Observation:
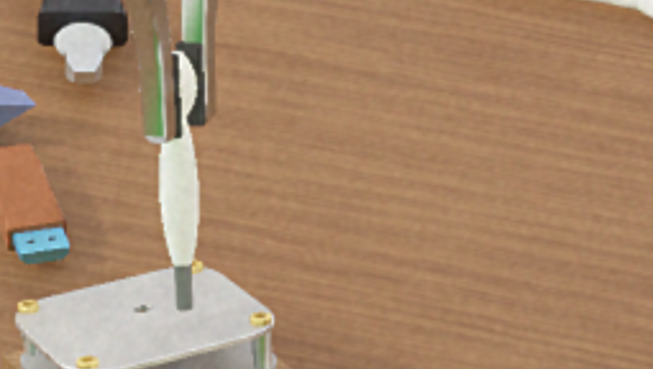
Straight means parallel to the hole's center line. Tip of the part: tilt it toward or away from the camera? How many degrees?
Away, 3°
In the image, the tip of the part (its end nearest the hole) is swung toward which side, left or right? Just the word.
left
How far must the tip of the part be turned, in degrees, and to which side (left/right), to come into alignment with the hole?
2 degrees, right
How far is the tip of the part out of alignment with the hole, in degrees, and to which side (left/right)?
2 degrees, left
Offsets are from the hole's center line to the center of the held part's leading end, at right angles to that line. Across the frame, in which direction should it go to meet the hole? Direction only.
left
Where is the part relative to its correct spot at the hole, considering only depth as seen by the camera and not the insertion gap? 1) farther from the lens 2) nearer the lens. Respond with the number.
2
